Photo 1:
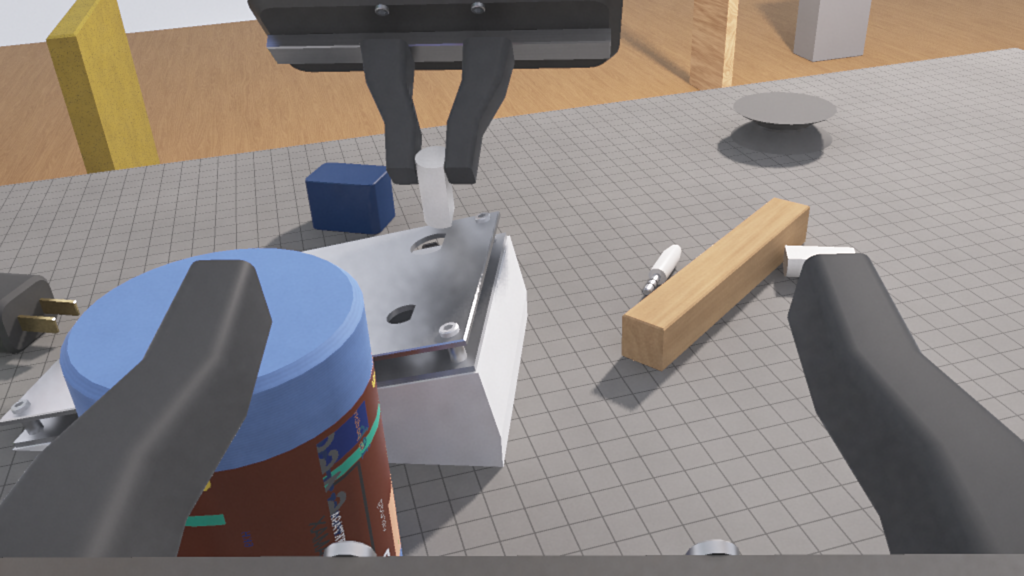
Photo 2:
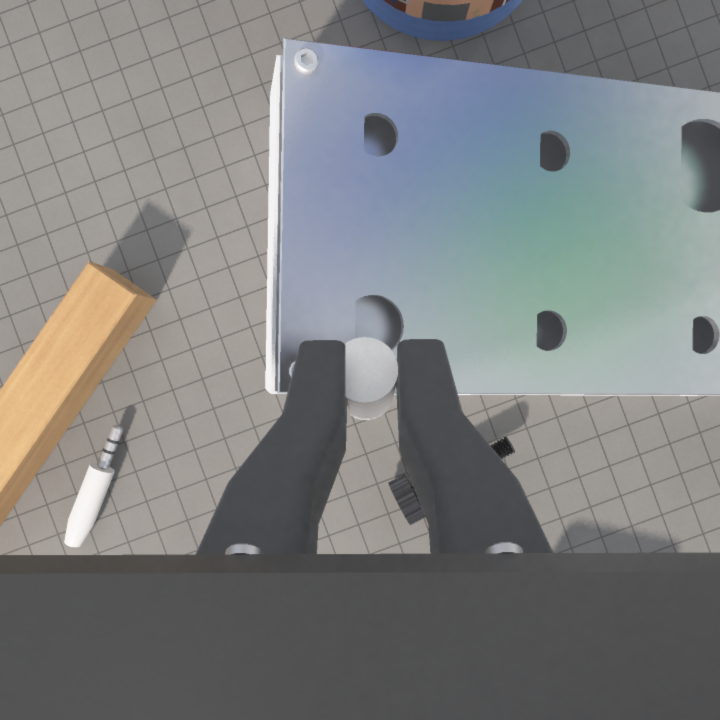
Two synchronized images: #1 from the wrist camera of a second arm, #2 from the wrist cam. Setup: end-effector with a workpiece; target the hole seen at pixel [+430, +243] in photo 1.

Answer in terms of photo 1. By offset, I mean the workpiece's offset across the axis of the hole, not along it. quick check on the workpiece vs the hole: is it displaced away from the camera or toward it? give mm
away from the camera, 15 mm
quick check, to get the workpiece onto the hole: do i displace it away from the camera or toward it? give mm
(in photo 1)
toward the camera, 15 mm
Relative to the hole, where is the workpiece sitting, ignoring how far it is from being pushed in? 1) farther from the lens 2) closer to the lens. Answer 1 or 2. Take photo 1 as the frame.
1
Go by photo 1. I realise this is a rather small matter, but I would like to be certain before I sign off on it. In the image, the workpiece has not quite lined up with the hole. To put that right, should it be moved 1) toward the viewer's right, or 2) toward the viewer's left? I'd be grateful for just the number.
2
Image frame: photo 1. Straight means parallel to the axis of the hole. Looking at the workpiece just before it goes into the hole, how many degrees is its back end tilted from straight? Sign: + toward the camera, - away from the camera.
+17°
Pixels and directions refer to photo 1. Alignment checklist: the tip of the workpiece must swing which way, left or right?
right
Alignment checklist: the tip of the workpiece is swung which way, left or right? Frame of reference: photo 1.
left
